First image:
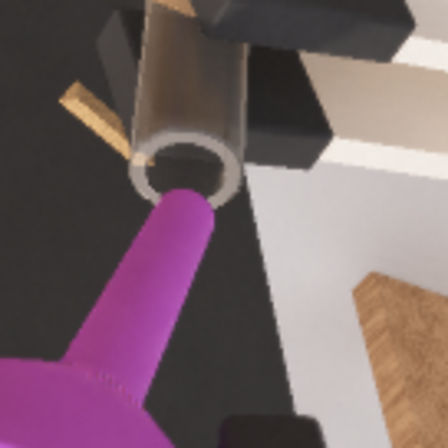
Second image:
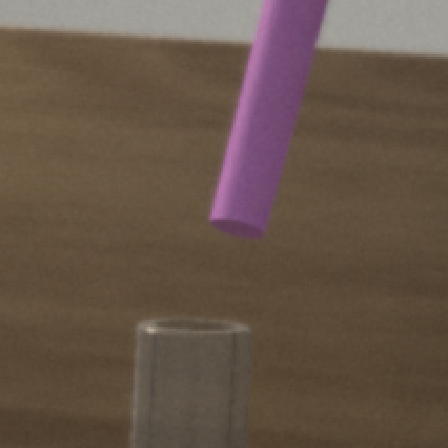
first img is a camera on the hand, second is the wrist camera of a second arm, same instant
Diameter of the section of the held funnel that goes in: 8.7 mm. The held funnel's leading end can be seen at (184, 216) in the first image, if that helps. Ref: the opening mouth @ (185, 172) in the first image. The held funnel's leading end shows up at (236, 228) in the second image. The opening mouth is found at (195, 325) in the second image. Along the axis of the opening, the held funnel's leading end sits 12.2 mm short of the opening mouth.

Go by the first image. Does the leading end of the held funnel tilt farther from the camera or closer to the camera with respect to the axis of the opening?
farther

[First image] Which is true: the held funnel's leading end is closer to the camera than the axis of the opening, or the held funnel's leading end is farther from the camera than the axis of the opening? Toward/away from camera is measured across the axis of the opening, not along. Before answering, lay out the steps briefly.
The first image: leading end at (184, 216), opening at (185, 172)
The second image: leading end at (236, 228), opening at (195, 325)
Let g be the gap along the axis, d the offset away from the first image's camera, and s the offset to the right in the first image
s ≈ 0.3 mm
In the first image it looks 5.0 mm out along the axis: 0.69 g + 0.72 d = 5.0
In the second image it looks 12.3 mm out along the axis: 0.99 g - 0.05 d - 0.11 s = 12.3
Solving: g = 12.2 mm, d = -4.8 mm
Answer: closer

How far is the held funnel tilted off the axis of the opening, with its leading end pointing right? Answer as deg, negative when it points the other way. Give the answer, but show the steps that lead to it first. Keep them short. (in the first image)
Leading end at (184, 216)
30 mm back along its center line: (115, 354)
If it were straight, that would be at (168, 433)
The difference has a component of 57.8 px left
At about 10.17 px/mm, that's 57.8 / 10.17 = 5.7 mm
Its back end leans asin(5.7 / 30) = 11° that way, so its leading end points right
Answer: 11
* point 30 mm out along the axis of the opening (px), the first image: (170, 367)
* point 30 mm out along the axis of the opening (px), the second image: (207, 82)
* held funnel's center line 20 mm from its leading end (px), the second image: (273, 86)
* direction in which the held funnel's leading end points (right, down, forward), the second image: [-0.23, 0.92, -0.30]
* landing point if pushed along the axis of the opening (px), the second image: (231, 325)
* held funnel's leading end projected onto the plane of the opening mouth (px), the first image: (190, 144)
